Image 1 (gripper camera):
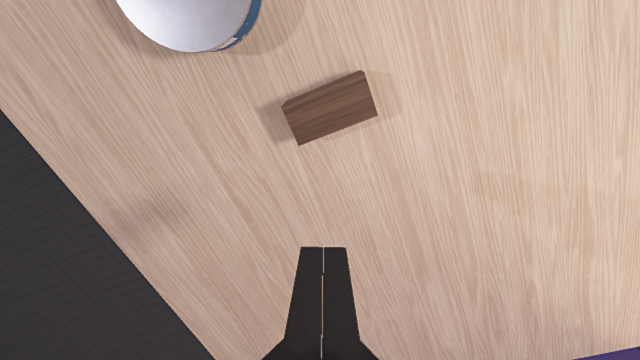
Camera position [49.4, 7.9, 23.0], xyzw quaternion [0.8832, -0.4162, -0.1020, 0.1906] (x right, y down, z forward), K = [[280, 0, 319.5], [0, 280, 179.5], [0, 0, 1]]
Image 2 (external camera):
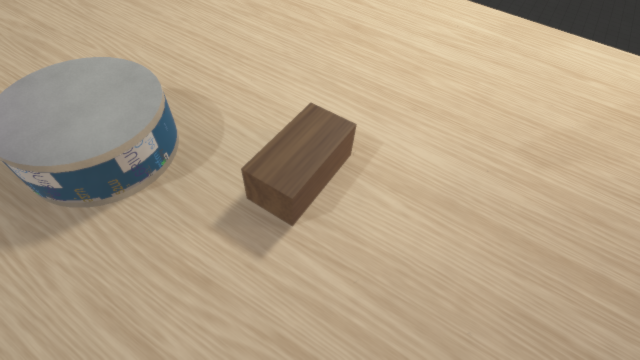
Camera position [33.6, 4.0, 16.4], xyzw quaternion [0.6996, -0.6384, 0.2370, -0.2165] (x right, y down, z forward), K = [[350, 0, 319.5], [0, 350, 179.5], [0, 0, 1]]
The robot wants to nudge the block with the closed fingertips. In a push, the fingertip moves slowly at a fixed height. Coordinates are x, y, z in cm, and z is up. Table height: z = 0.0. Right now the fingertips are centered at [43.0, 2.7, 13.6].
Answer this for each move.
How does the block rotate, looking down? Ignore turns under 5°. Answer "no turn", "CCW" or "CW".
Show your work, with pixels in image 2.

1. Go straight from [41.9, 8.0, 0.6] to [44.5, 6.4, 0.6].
Center of mass: [302, 161]
Path: [235, 234] to [275, 195]
The line of the push goes through the center of mass.
That leaves almost no lever to turn it.
Answer: no turn
